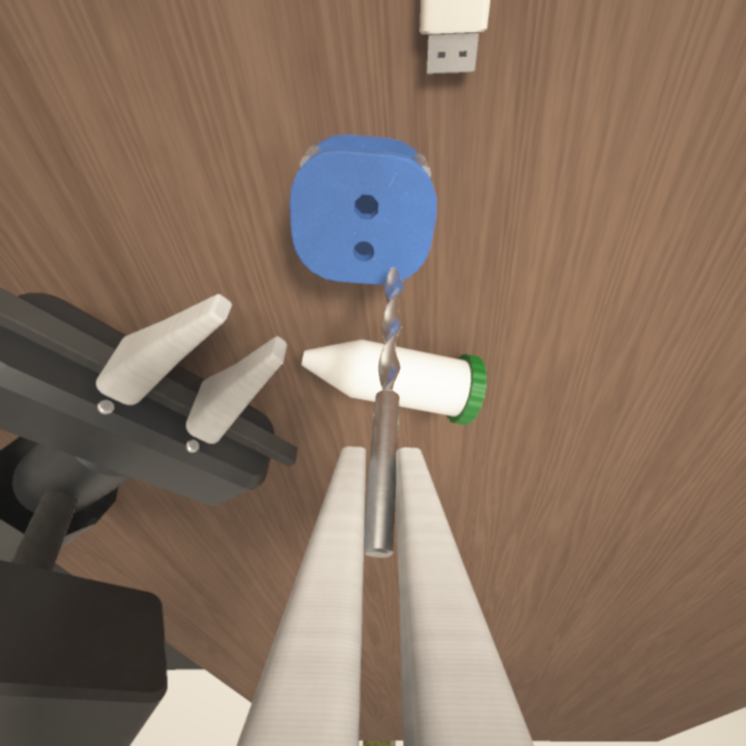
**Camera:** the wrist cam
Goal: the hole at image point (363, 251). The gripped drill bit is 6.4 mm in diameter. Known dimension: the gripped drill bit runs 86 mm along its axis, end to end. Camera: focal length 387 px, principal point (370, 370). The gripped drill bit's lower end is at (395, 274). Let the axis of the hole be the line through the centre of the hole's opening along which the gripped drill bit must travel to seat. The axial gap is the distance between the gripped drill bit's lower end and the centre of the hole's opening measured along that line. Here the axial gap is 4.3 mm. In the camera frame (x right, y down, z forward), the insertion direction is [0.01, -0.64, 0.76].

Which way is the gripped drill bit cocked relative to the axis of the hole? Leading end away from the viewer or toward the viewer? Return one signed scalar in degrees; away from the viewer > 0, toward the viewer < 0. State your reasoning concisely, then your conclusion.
If it were straight, the gripped drill bit would be seen about 26° from end-on
It's seen about 40° from end-on
Its back end leans 40 - 26 = 14° away from the viewer, so its leading end points toward the viewer
Final answer: -14
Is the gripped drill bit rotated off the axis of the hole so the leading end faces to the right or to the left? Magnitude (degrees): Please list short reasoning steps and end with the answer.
Leading end at (395, 274)
50 mm back along its center line: (387, 403)
If it were straight, that would be at (402, 371)
The difference has a component of 14.5 px to the left
At about 4.05 px/mm, that's 14.5 / 4.05 = 3.6 mm
Its back end leans asin(3.6 / 50) = 4° that way, so its leading end points to the right
Final answer: 4° right
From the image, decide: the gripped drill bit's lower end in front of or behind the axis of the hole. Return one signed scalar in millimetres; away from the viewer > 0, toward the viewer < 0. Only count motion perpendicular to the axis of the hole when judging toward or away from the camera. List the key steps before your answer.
Leading end at (395, 274), hole at (363, 251)
Gap along the axis ≈ 4.3 mm
Pushed straight in, it lands at (394, 268)
Its miss has a component of 17.6 px away from the viewer
Scale that way ≈ 2.81 px/mm
Offset = 17.6 / 2.81 = 6.3 mm
Final answer: 6.3
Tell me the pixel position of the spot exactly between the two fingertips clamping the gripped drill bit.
(380, 458)
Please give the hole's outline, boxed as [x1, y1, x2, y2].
[353, 241, 374, 261]
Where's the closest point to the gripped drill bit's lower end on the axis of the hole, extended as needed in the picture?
(363, 257)
